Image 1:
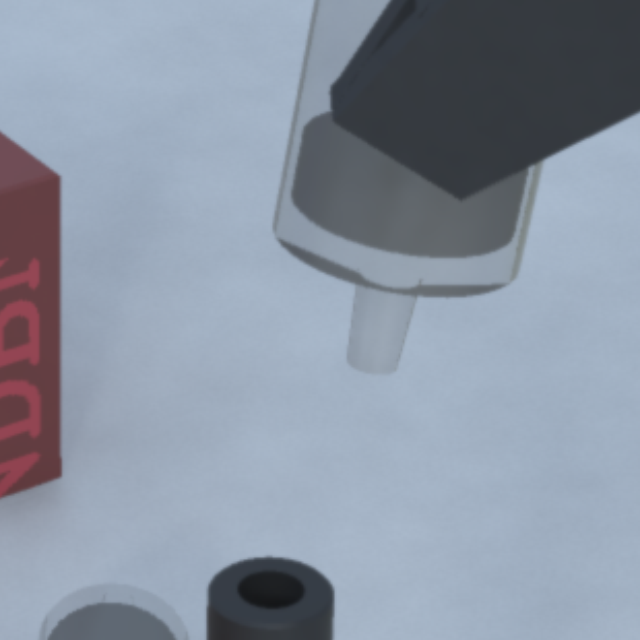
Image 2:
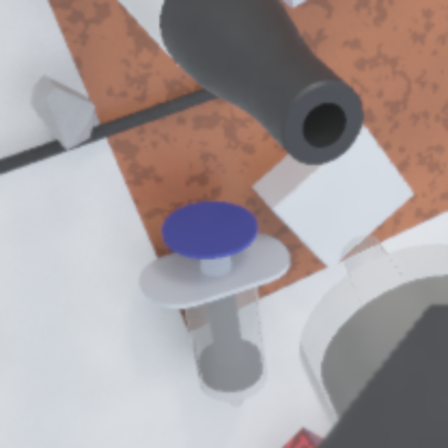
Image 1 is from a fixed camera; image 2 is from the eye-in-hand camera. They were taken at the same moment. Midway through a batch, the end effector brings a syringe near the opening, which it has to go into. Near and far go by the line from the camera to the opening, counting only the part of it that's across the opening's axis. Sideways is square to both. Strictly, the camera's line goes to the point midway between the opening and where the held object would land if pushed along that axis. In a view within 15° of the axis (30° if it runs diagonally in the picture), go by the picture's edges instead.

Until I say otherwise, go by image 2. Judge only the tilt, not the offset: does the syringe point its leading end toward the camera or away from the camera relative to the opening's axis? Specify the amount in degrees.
Toward, 1 deg
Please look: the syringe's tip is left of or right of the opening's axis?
Left
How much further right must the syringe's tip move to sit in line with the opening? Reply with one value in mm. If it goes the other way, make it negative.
7.6
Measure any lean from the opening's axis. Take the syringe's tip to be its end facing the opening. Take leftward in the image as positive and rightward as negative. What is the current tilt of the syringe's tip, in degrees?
-10°
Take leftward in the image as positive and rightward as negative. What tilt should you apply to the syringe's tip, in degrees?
10°
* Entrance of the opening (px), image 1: [271, 589]
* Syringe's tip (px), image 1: [371, 363]
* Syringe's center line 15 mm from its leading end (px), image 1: [401, 215]
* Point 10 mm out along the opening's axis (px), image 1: [274, 502]
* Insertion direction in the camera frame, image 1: [0.04, 0.84, 0.54]
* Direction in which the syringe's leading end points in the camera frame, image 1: [-0.12, 0.89, 0.45]
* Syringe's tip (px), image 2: [360, 251]
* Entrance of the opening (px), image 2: [324, 125]
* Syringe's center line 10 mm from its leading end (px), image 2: [394, 311]
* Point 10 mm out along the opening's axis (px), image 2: [361, 161]
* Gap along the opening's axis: 25.1 mm
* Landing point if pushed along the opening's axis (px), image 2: [265, 147]
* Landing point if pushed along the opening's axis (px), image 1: [361, 586]
